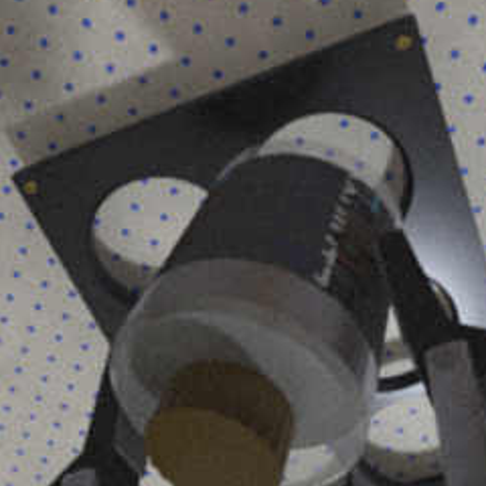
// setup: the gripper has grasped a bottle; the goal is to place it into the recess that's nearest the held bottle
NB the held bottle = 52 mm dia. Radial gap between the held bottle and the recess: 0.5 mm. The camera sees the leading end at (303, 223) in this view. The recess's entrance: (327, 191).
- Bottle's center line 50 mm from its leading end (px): (254, 348)
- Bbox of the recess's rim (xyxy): [248, 115, 407, 260]
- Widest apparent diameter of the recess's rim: 160 px
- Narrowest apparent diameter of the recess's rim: 144 px
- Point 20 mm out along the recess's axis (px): (331, 218)
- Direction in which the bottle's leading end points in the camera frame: [0.30, -0.53, 0.79]
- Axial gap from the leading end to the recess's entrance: 4.66 cm
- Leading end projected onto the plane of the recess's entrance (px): (297, 160)
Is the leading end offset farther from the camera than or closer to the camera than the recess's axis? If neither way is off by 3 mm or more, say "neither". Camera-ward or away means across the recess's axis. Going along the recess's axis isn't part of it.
Closer
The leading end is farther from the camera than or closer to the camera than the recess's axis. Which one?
Closer
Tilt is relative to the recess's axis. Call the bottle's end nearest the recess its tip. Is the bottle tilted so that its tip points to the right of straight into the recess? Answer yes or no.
yes
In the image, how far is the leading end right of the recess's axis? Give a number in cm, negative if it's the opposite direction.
-0.81
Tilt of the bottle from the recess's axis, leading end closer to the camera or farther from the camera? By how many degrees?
Closer, 4 degrees
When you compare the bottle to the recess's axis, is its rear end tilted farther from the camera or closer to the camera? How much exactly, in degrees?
Farther, 4 degrees
